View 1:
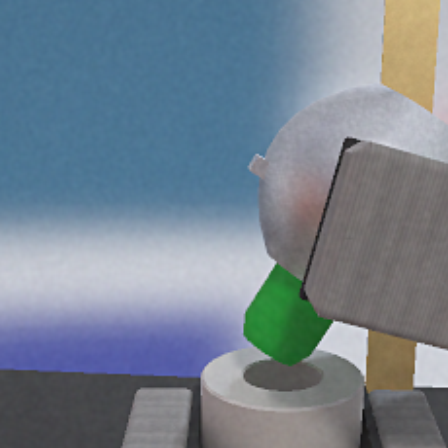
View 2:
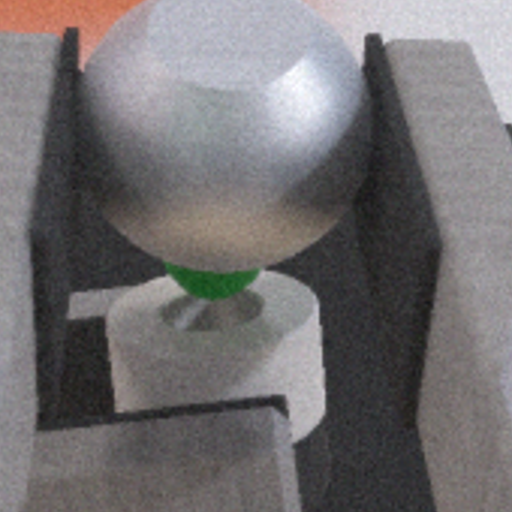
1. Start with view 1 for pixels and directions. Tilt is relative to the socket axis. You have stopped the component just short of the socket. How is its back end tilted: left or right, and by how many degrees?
Right, 31°
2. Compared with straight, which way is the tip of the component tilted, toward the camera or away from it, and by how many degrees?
Toward the camera, 9°
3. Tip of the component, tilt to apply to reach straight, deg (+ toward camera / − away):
-9°
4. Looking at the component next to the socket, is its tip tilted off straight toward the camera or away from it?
Its tip is tilted off toward the camera.
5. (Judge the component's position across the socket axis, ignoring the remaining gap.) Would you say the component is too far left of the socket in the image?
Yes
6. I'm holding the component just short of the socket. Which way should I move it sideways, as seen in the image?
Right.
